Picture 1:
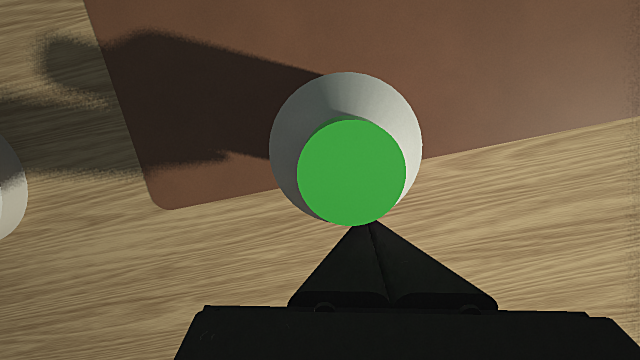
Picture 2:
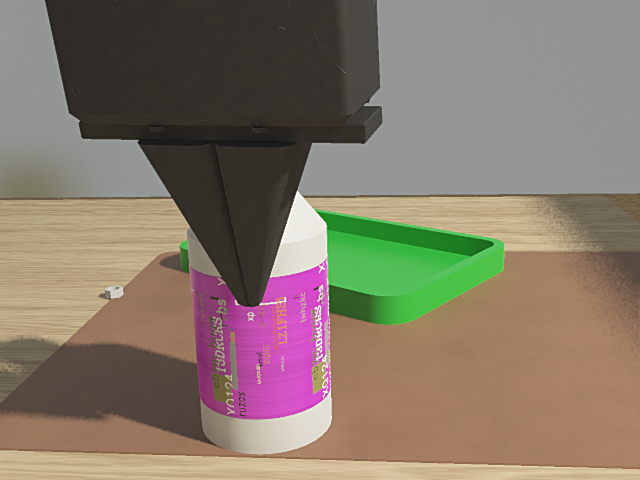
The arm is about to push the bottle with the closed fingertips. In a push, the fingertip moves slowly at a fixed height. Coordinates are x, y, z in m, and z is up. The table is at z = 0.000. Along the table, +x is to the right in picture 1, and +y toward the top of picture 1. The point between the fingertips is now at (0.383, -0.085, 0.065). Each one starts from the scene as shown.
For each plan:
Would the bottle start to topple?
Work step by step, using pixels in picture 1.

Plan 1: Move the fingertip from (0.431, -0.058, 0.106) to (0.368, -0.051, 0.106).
Center of mass: (341, 139)
Path: (546, 189) to (332, 165)
The push is 0.106 m up, and the edge of the base is 0.027 m past the center of mass.
Tipping takes table friction over about 0.3, and most tables have more.
Answer: Yes.

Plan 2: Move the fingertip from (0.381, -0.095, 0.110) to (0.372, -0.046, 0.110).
Center of mass: (341, 139)
Path: (373, 307) to (345, 149)
The push is 0.110 m up, and the edge of the base is 0.027 m past the center of mass.
Tipping takes table friction over about 0.2, and most tables have more.
Answer: Yes.
